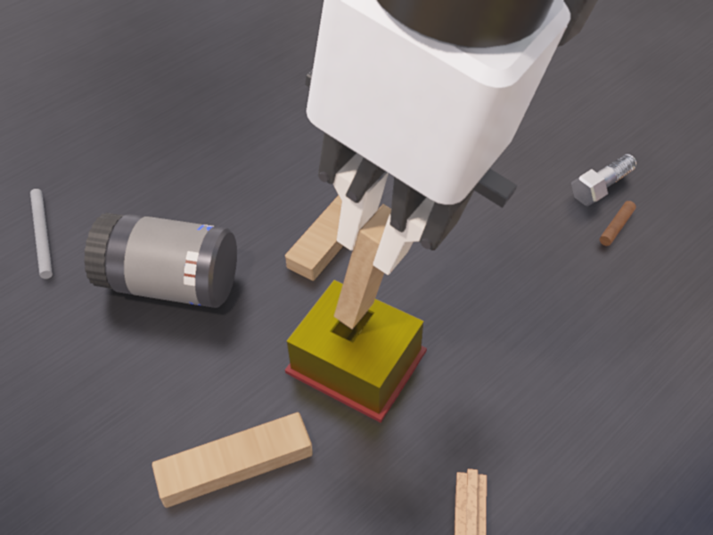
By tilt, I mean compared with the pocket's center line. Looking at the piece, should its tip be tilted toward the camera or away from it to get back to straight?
toward
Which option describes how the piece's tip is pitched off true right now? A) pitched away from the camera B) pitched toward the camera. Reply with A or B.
A
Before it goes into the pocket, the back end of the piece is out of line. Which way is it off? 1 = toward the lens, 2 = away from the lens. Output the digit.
1
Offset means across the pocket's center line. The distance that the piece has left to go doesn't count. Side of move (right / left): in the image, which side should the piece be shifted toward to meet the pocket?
Left
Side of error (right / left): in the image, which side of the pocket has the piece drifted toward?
Right
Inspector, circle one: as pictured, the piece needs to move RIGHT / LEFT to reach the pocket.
Left
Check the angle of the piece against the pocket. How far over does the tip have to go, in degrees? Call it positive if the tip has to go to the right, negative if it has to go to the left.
+10.2°
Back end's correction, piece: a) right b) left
b
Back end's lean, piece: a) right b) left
a
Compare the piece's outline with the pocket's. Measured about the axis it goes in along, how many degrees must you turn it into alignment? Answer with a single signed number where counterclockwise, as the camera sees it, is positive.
+3.2 degrees
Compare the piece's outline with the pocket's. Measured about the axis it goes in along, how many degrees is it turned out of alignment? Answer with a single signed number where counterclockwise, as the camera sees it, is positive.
-3.2 degrees
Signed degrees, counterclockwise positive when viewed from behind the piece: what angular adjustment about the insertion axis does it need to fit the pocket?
+3.2
